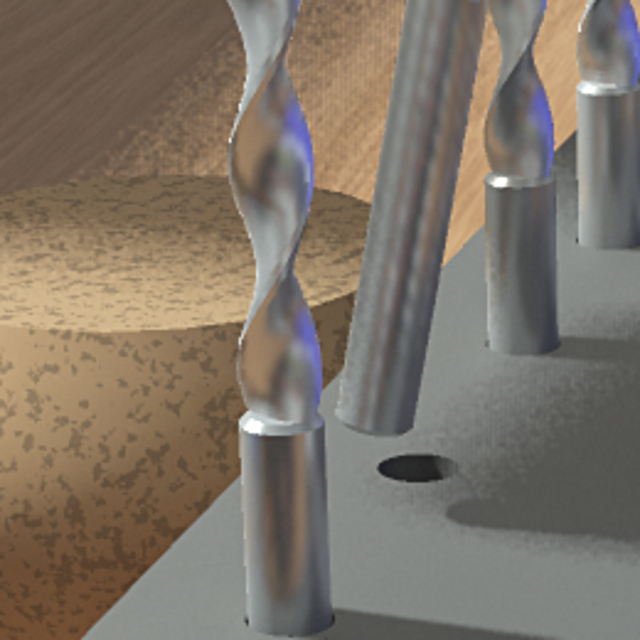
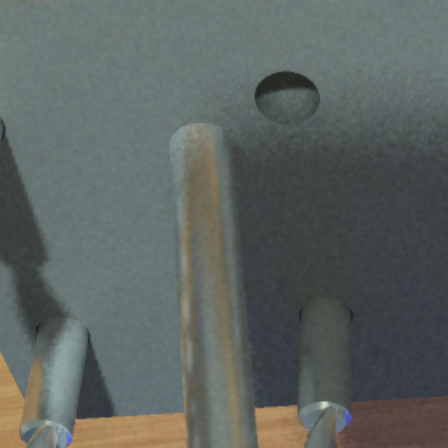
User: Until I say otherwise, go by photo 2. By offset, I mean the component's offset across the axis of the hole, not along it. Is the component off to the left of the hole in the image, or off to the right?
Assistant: It's off to the left.

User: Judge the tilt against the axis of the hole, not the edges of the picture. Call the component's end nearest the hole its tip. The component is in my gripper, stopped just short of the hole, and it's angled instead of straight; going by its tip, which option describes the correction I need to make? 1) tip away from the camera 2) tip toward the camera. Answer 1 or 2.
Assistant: 1

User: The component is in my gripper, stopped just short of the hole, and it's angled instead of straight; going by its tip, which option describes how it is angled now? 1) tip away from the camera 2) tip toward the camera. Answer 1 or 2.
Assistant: 2

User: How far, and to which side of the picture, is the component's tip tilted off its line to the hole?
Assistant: 7° to the left
